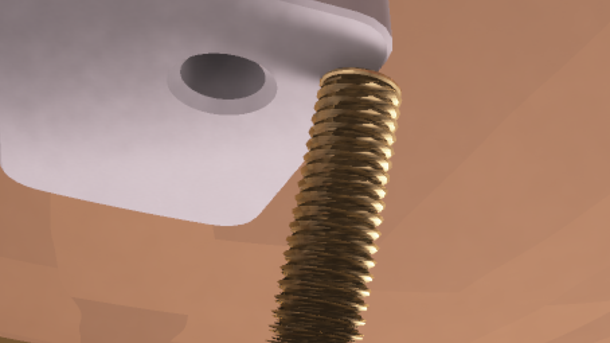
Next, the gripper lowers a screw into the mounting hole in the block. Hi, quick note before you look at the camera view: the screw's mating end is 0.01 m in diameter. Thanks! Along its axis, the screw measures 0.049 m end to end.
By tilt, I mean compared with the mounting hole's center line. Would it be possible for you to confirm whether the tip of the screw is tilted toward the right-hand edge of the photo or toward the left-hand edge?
It is tilted toward the right-hand edge.
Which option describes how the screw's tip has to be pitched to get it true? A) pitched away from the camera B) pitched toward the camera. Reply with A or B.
A
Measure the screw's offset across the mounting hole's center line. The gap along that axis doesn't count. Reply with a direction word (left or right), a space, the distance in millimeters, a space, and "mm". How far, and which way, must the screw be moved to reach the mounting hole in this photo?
left 17 mm
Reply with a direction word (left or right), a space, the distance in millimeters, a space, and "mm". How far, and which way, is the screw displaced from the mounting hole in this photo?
right 17 mm
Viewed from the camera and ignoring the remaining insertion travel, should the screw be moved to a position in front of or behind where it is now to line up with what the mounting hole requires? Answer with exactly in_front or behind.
behind
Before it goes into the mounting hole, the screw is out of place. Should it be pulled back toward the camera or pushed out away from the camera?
Pushed out
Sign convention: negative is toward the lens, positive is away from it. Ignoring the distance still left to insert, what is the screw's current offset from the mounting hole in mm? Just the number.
-4
